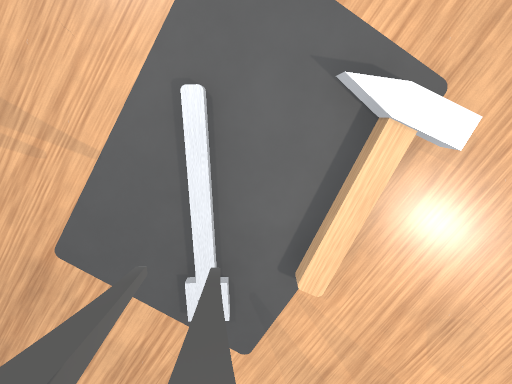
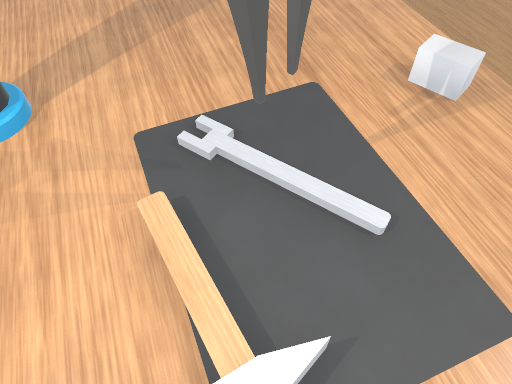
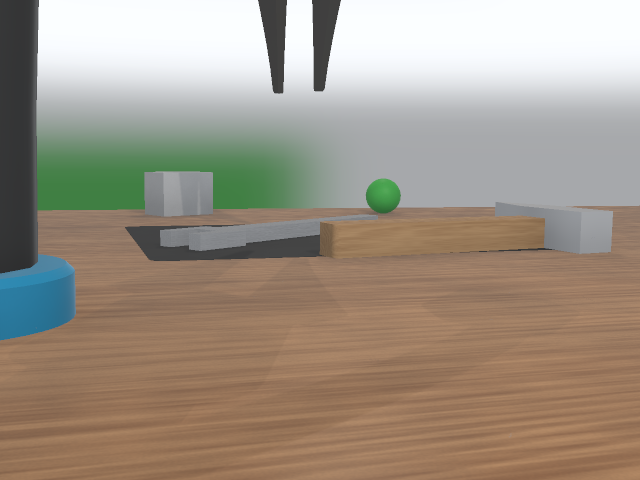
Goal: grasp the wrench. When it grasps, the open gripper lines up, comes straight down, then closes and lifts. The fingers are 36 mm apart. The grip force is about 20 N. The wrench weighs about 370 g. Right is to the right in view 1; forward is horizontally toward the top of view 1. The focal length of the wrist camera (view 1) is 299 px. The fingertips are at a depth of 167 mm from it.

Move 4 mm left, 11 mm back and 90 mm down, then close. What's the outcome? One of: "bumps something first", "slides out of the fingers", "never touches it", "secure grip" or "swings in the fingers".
never touches it

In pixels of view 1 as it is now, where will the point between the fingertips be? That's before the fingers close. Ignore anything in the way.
(203, 229)

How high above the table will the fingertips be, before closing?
18 mm

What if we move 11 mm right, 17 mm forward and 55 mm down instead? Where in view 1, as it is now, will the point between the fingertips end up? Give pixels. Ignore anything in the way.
(213, 210)

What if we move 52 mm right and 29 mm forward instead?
(273, 222)

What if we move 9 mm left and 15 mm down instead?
(170, 258)

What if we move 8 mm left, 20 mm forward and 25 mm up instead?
(143, 259)
